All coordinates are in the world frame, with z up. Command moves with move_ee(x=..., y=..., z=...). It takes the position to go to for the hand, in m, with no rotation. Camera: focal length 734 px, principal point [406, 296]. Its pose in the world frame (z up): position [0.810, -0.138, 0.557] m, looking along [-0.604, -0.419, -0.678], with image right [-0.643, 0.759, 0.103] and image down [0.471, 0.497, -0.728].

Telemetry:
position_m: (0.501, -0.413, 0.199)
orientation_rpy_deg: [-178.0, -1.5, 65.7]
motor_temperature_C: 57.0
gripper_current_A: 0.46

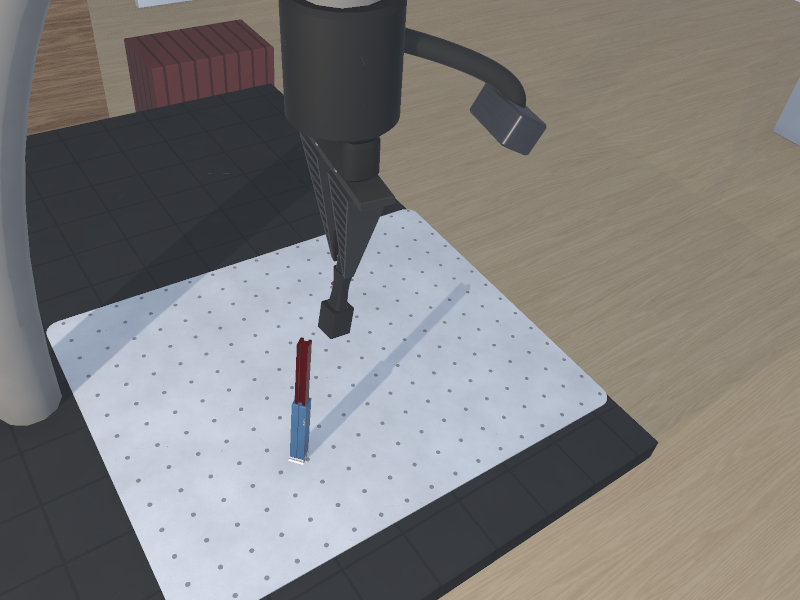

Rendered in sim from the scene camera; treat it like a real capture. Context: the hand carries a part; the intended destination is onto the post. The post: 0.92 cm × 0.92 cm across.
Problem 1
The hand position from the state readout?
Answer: (0.501, -0.413, 0.199)

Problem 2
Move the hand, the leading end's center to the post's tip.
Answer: move_ee(x=0.524, y=-0.422, z=0.195)
